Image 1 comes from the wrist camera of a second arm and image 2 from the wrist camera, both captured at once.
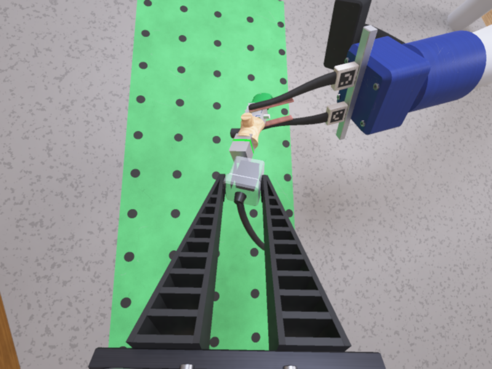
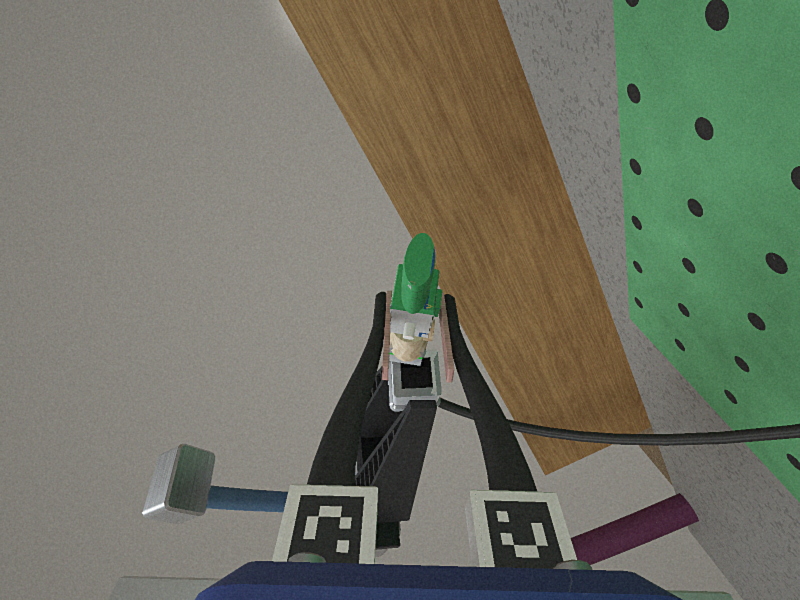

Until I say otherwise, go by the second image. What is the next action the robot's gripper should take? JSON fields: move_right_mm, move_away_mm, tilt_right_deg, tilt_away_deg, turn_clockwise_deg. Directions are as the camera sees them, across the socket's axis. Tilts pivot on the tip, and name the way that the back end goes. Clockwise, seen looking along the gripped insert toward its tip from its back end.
{"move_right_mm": 5.8, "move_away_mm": -8.0, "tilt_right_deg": 0, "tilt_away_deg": 0, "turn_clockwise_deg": -12}

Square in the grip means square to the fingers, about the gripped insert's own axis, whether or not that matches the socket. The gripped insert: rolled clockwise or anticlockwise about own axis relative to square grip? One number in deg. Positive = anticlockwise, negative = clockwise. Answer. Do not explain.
-7
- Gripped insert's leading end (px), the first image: (239, 157)
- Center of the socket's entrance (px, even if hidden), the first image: (250, 167)
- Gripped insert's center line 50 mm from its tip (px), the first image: (256, 114)
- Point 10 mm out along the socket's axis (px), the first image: (253, 157)
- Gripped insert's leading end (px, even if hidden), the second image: (406, 349)
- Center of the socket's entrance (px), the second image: (416, 372)
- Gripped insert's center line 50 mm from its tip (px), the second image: (414, 298)
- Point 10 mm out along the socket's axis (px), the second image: (417, 366)
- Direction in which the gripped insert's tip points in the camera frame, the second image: [-0.03, 0.43, 0.90]
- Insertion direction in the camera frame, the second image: [-0.03, 0.43, 0.90]
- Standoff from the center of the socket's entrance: 4.6 mm
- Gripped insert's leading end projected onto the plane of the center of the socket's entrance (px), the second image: (406, 352)
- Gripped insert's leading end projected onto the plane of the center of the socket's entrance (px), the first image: (237, 162)

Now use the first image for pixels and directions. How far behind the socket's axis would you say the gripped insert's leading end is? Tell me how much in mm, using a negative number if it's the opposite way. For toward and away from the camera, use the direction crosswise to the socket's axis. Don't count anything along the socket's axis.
-1.1
